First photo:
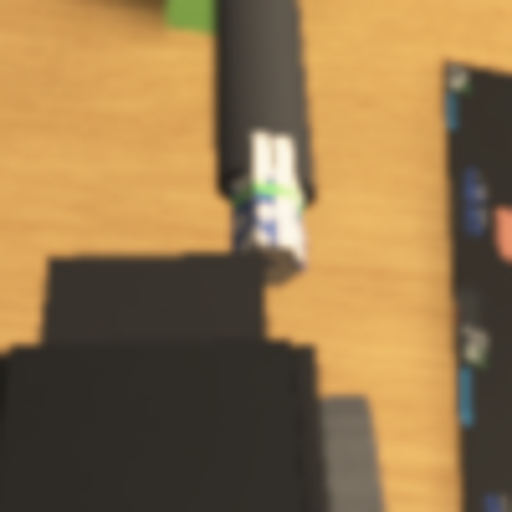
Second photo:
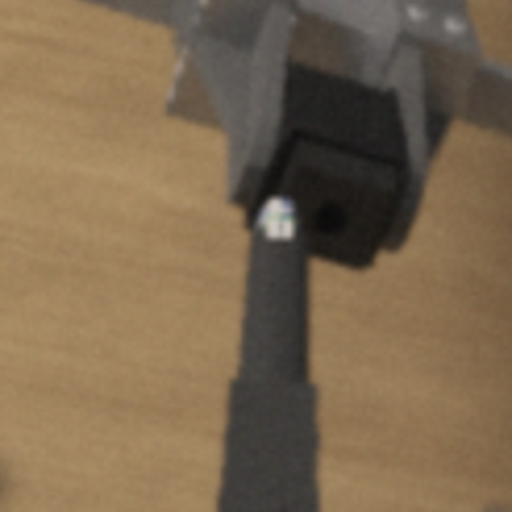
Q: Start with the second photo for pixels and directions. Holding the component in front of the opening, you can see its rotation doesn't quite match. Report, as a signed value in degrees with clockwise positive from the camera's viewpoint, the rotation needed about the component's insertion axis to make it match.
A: +16 degrees
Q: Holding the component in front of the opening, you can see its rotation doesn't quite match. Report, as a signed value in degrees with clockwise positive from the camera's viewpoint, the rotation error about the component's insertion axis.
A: -16 degrees
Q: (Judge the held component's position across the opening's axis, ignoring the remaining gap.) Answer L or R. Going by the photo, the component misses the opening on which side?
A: L
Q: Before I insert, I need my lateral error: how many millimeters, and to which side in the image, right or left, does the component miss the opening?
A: 7.5 mm, left
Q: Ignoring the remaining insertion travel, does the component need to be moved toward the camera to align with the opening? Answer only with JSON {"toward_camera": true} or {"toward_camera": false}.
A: {"toward_camera": false}
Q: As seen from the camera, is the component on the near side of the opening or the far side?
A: near
